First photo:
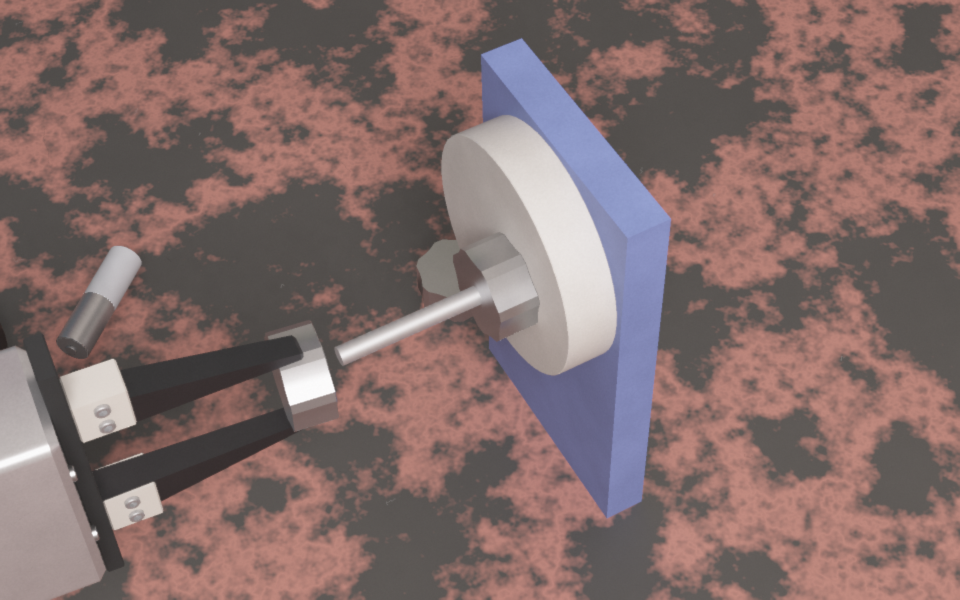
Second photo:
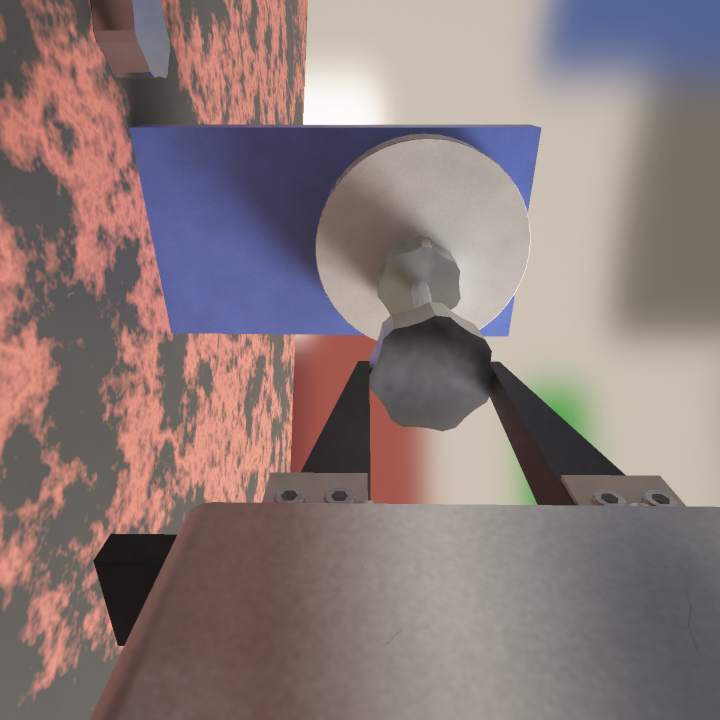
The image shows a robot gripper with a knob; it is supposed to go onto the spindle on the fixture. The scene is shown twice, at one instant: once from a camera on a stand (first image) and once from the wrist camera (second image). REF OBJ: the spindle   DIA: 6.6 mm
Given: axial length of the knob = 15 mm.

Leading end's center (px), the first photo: (323, 368)
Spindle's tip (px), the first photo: (338, 356)
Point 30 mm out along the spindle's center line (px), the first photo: (252, 394)
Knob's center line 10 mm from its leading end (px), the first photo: (293, 377)
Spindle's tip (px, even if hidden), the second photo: (433, 348)
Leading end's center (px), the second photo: (426, 357)
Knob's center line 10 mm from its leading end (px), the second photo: (430, 370)
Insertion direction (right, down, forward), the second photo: [0.02, -0.48, 0.87]
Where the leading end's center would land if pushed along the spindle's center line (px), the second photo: (424, 348)
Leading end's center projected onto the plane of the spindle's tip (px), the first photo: (339, 361)

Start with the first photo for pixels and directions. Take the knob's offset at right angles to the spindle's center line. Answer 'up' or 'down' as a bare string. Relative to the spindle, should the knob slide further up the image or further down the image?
up

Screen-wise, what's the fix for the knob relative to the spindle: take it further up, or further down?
Take it further up on the screen.

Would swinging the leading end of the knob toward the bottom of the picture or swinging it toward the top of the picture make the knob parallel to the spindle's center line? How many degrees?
Up, 7°

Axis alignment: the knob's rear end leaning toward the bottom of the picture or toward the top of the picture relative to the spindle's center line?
Up

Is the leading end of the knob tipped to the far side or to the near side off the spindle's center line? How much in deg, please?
Near side, 5°

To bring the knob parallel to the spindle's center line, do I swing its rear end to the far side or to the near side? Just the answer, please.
Near side

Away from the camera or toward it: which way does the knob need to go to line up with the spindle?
toward

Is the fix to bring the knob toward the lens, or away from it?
Toward the lens, 2.1 mm.
